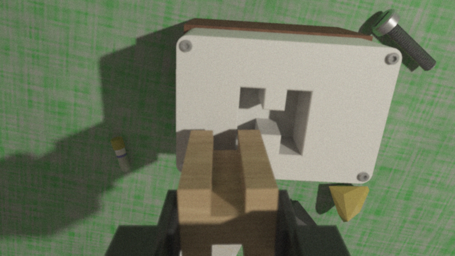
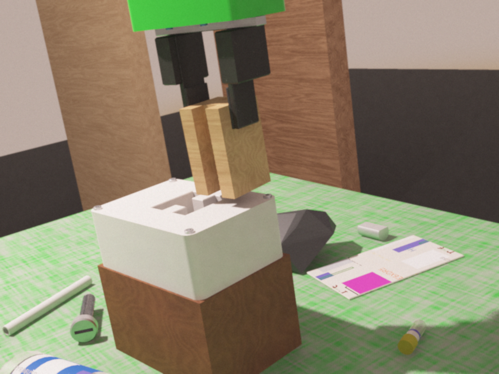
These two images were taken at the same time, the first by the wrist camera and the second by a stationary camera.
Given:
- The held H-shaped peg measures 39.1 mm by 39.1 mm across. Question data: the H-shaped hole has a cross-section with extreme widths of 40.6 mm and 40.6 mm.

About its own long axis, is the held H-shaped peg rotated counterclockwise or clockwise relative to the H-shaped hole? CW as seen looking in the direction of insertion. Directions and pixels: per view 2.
Counterclockwise
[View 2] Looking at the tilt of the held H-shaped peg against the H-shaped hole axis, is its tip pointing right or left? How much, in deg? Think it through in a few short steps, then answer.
Tip at (233, 187)
50 mm back along its center line: (221, 121)
If it were straight, that would be at (223, 121)
The difference has a component of 2.0 px left
At about 1.41 px/mm, that's 2.0 / 1.41 = 1.4 mm
Its back end leans asin(1.4 / 50) = 2° that way, so its tip points right
Answer: 2 deg right
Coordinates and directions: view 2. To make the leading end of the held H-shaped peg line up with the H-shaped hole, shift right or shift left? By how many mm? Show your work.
Tip at (233, 187), H-shaped hole at (189, 202)
Gap along the axis ≈ 7.1 mm
Pushed straight in, it lands at (235, 197)
Its miss has a component of 46.3 px right
Scale that way ≈ 1.36 px/mm
Offset = 46.3 / 1.36 = 34.0 mm
Answer: 34.0 mm left
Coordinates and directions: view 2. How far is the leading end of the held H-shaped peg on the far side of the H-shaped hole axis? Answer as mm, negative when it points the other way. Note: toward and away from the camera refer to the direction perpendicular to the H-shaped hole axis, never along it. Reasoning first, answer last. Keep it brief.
View 2: tip at (233, 187), H-shaped hole at (189, 202)
View 1: tip at (225, 160), H-shaped hole at (272, 123)
Let g be the gap along the axis, d the offset away from view 2's camera, and s the offset to the right in view 2
s ≈ 34.1 mm
In view 2 it looks 4.7 mm out along the axis: 0.96 g + 0.29 d - 0.01 s = 4.7
In view 1 it looks 12.0 mm out along the axis: 0.38 g + 0.82 d + 0.42 s = 12.0
Solving: g = 7.1 mm, d = -6.1 mm
Answer: -6.1
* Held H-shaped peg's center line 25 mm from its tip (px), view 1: (226, 182)
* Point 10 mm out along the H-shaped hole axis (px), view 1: (274, 129)
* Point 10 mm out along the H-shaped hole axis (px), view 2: (186, 189)
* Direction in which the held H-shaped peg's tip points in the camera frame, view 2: [0.17, 0.94, 0.28]
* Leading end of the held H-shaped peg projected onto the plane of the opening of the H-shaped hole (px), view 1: (225, 155)
